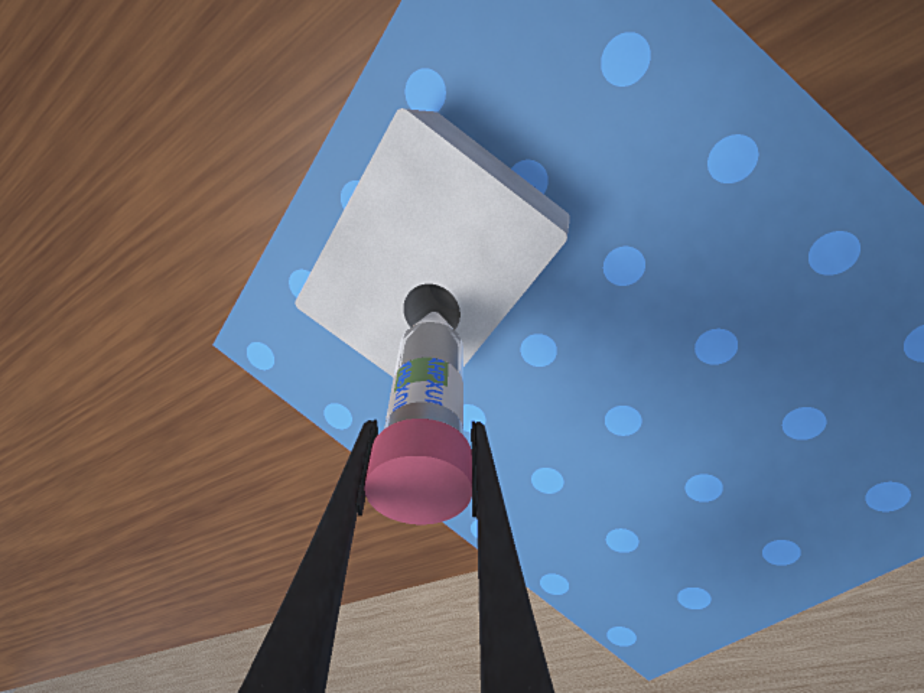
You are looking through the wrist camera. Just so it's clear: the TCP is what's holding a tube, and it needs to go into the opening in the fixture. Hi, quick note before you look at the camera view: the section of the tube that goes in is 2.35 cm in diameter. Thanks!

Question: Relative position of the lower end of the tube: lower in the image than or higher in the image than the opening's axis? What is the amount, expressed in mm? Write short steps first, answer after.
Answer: Tip at (434, 318), opening at (431, 312)
Gap along the axis ≈ 2.3 mm
Pushed straight in, it lands at (435, 316)
Its miss has a component of 3.5 px down in the image
Scale that way ≈ 2.29 px/mm
Offset = 3.5 / 2.29 = 1.5 mm
=> 1.5 mm lower
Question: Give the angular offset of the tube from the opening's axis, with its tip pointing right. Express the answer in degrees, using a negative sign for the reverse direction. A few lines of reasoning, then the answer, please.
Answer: Tip at (434, 318)
50 mm back along its center line: (426, 401)
If it were straight, that would be at (390, 374)
The difference has a component of 32.8 px right
At about 3.02 px/mm, that's 32.8 / 3.02 = 10.9 mm
Its back end leans asin(10.9 / 50) = 13° that way, so its tip points left
=> -13
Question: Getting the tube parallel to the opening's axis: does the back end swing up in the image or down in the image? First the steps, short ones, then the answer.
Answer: Tip at (434, 318)
50 mm back along its center line: (426, 401)
If it were straight, that would be at (390, 374)
The difference has a component of 26.5 px down in the image
At about 2.75 px/mm, that's 26.5 / 2.75 = 9.6 mm
Its back end leans asin(9.6 / 50) = 11° that way, so its tip points up in the image
=> up
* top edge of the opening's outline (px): (430, 283)
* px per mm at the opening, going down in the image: 2.3
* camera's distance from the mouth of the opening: 19.9 cm
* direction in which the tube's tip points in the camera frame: [0.00, -0.58, 0.81]
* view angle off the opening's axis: 26 deg
